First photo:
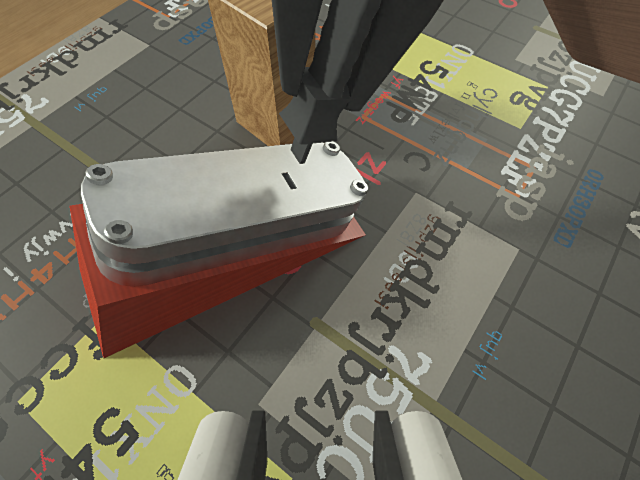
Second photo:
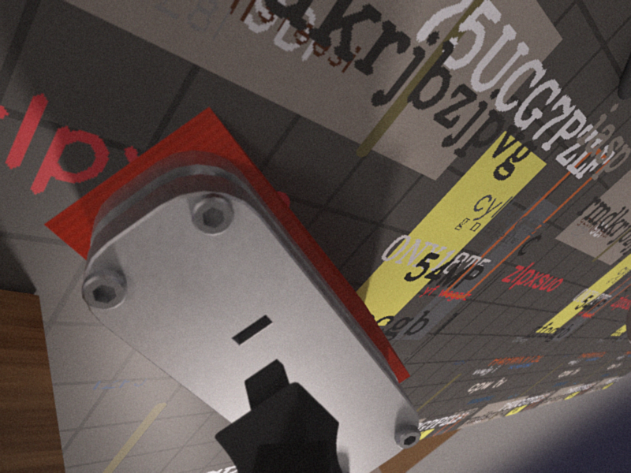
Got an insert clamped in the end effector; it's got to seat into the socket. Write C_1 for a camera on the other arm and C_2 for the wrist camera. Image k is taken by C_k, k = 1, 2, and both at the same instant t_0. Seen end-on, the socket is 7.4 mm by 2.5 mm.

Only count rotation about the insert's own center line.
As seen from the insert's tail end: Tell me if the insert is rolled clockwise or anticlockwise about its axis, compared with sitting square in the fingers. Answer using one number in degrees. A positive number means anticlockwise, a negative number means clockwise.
26

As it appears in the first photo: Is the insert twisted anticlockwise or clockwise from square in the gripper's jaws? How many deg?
26° anticlockwise

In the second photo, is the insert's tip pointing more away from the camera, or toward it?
away
